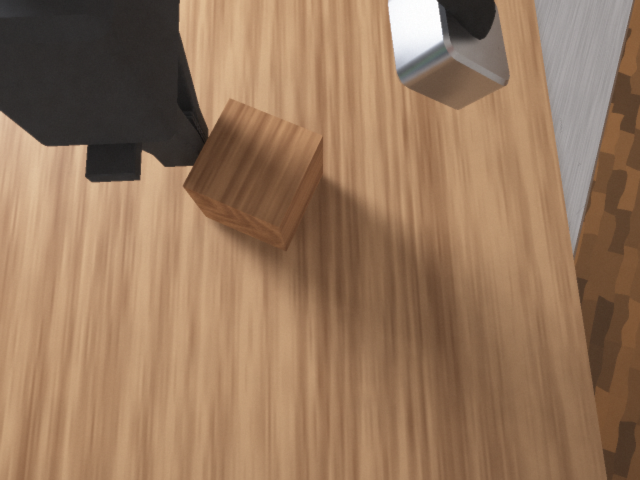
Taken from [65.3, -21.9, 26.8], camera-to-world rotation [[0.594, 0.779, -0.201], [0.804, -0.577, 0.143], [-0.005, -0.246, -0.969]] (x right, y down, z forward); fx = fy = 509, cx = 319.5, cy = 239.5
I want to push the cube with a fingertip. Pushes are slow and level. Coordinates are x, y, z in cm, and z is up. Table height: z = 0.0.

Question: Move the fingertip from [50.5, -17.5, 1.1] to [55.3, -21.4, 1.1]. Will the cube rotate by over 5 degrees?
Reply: Yes
